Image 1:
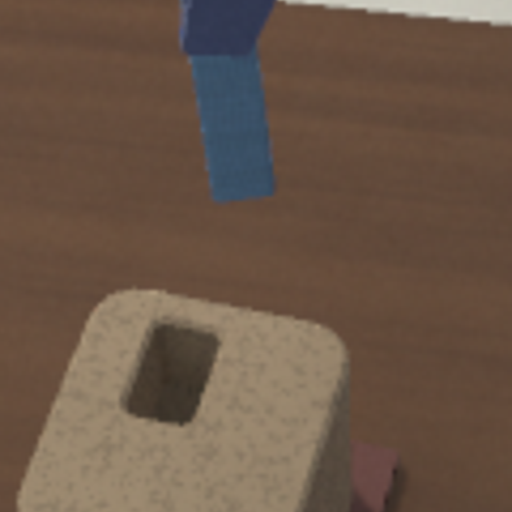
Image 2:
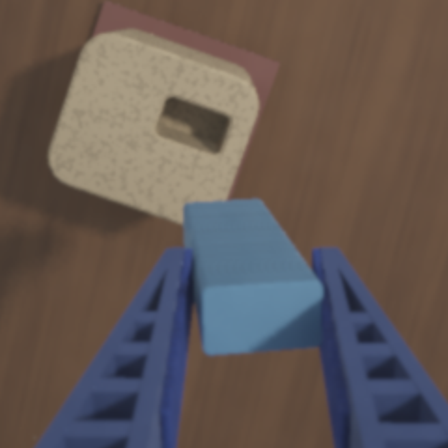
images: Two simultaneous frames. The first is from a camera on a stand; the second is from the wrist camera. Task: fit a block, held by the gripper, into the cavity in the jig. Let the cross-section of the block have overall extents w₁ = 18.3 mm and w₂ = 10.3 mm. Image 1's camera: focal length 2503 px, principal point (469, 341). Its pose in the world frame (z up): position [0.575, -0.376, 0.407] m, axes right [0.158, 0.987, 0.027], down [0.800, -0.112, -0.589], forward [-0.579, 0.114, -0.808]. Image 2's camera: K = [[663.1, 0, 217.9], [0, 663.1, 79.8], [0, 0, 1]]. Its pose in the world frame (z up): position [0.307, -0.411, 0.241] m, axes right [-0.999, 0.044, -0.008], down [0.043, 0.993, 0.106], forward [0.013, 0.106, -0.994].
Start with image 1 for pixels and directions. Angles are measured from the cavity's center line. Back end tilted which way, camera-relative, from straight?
Away from the camera.

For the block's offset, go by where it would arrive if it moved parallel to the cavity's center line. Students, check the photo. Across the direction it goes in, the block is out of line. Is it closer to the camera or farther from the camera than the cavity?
Farther

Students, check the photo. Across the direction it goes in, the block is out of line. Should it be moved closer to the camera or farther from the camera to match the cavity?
Closer

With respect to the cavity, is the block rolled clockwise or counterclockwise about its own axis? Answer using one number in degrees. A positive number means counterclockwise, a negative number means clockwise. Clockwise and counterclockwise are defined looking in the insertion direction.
21

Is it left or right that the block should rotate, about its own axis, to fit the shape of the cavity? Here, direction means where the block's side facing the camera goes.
Left

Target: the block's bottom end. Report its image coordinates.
(240, 161)

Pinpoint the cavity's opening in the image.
(173, 370)

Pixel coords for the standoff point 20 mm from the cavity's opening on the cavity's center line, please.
(165, 302)

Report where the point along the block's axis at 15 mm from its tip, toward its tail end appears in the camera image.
(230, 93)

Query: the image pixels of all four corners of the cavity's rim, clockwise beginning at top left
(156, 318), (224, 332), (190, 424), (121, 410)

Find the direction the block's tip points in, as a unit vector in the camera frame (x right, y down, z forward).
[0.04, 0.67, 0.74]

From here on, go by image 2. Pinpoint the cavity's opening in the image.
(192, 126)

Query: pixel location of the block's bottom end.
(223, 222)

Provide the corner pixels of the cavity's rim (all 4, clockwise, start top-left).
(166, 95), (232, 118), (218, 157), (152, 134)

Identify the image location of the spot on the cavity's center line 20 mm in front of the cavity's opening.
(189, 139)

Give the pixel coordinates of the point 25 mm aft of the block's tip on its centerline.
(237, 257)

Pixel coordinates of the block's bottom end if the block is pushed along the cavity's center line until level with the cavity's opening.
(223, 174)

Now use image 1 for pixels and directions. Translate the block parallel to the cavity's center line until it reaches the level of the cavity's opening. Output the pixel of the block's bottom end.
(252, 323)

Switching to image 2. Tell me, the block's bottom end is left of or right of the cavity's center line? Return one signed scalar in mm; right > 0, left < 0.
9

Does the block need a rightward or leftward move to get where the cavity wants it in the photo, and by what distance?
Leftward, 9 mm
